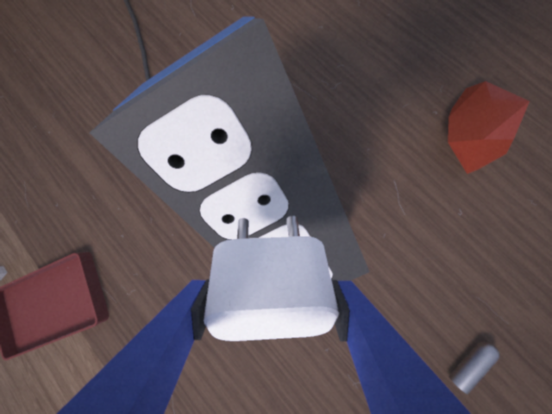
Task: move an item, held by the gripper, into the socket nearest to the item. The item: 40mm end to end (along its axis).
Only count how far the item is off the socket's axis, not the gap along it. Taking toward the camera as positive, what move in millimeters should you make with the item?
-5.7 mm
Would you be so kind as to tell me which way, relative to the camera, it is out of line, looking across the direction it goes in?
Toward the camera
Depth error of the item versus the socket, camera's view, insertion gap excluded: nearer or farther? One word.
nearer
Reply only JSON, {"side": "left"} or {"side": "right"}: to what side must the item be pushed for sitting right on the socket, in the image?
{"side": "left"}
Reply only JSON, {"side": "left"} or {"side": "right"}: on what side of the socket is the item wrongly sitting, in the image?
{"side": "right"}
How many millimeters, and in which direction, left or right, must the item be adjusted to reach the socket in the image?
8.3 mm, left
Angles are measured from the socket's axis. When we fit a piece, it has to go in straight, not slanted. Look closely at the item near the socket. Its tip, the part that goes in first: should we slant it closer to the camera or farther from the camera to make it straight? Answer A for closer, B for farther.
B
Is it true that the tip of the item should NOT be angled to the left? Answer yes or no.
no
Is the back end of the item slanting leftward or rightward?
It slants leftward.
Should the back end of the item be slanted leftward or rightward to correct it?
It should be slanted rightward.
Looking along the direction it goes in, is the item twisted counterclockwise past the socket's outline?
No.
